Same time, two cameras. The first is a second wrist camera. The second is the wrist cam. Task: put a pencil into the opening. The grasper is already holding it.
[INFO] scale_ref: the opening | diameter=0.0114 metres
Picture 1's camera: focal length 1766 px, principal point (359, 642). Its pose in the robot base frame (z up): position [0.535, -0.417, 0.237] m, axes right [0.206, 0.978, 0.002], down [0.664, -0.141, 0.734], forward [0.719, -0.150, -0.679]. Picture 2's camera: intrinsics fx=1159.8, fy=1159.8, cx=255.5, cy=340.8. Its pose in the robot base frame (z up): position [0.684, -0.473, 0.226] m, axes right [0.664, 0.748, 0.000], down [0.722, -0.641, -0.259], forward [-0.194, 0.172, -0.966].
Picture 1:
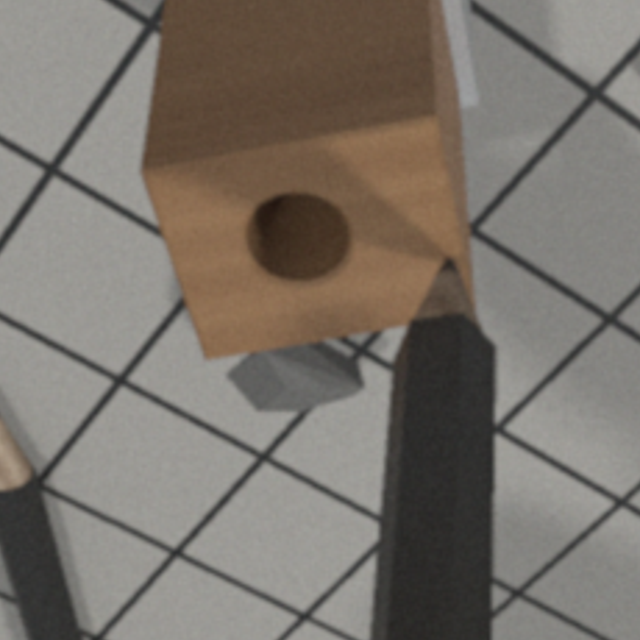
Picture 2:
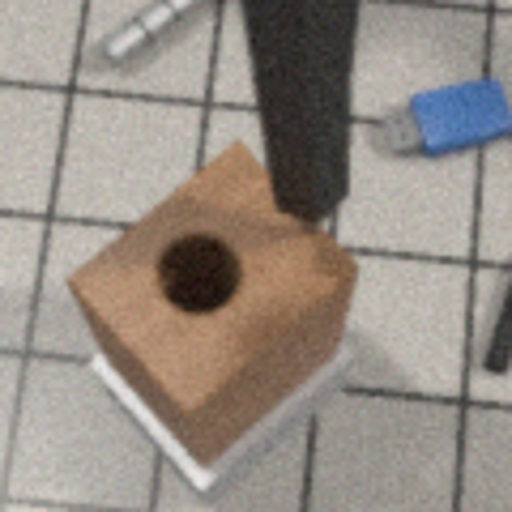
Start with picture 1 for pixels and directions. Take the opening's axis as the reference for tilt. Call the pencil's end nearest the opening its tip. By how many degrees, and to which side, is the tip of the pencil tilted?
4° to the right

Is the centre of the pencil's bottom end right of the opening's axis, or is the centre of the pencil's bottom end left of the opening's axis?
Right

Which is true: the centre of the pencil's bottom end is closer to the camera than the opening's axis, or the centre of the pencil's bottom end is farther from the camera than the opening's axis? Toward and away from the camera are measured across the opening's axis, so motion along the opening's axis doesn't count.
Farther

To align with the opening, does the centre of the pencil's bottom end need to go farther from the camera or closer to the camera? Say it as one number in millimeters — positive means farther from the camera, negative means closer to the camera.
-3

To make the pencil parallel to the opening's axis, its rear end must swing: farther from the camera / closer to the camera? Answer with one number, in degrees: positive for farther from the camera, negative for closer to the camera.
2

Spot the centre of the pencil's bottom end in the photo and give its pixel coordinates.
(449, 261)

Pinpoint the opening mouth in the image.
(297, 241)

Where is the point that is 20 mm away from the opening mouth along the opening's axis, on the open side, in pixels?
(293, 356)

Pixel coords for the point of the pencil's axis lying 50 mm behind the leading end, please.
(433, 573)

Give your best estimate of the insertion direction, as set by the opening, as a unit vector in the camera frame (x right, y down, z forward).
[0.00, -0.73, 0.68]

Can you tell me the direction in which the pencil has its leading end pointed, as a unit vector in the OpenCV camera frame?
[0.06, -0.71, 0.70]

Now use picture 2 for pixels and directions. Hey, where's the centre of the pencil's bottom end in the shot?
(312, 231)

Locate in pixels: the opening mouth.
(198, 273)

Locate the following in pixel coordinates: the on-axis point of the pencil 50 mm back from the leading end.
(298, 51)

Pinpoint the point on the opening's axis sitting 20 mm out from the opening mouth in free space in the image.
(190, 220)

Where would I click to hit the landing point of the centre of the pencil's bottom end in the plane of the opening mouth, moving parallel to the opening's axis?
(312, 232)

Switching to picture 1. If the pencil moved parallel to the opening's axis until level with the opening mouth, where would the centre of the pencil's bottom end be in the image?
(449, 260)

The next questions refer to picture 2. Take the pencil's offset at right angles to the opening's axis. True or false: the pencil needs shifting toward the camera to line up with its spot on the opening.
True

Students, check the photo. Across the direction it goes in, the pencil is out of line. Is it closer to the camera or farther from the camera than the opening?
Farther
